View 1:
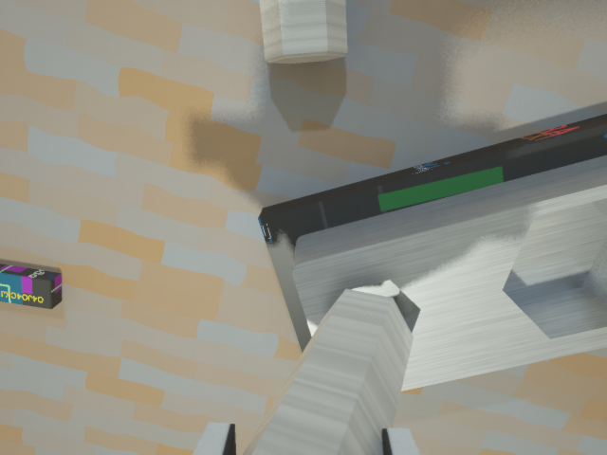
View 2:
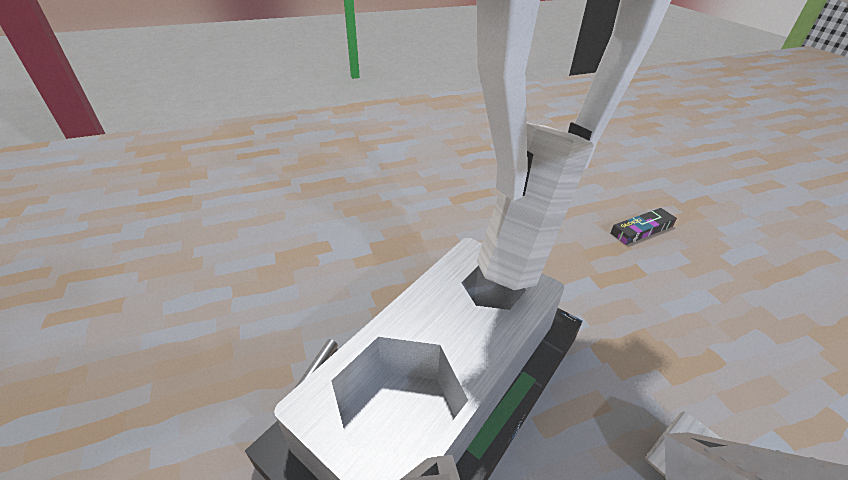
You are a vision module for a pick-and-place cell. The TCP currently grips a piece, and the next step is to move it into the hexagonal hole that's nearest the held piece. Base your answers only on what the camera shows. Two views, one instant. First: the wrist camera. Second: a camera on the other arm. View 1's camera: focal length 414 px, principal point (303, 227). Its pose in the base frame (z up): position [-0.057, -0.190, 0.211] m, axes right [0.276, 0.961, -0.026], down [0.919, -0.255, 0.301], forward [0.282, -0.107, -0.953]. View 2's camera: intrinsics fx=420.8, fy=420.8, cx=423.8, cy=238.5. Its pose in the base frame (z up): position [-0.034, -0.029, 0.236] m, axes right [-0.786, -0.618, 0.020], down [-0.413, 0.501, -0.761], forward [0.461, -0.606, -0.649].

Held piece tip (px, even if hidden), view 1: (367, 325)
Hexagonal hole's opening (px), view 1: (376, 320)
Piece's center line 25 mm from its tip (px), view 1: (350, 366)
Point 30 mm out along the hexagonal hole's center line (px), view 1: (388, 363)
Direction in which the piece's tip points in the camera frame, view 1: [0.37, -0.37, 0.85]
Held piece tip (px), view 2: (505, 274)
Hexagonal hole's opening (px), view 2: (493, 286)
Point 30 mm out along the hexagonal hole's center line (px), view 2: (500, 248)
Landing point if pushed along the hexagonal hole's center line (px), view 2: (503, 285)
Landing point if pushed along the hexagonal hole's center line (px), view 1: (364, 313)

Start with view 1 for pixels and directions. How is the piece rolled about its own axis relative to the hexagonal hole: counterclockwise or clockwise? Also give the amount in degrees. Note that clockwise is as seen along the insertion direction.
17° clockwise

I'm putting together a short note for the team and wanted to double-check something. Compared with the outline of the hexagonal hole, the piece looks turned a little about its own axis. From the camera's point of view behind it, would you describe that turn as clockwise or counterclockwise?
Clockwise

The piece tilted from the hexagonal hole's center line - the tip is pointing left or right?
Right

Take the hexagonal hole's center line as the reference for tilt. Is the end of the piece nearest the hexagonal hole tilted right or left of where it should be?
right

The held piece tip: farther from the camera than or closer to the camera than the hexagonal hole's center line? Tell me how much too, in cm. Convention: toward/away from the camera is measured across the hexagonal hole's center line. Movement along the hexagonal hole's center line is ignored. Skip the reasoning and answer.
0.41 cm closer

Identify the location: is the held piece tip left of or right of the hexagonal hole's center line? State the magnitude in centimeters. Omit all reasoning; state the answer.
0.39 cm left

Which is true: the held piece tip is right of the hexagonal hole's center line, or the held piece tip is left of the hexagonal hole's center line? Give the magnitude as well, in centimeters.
0.39 cm left

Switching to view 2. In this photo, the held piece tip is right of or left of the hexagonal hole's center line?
Right

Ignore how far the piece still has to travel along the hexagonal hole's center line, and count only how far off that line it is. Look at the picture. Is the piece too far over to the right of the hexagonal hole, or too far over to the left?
right
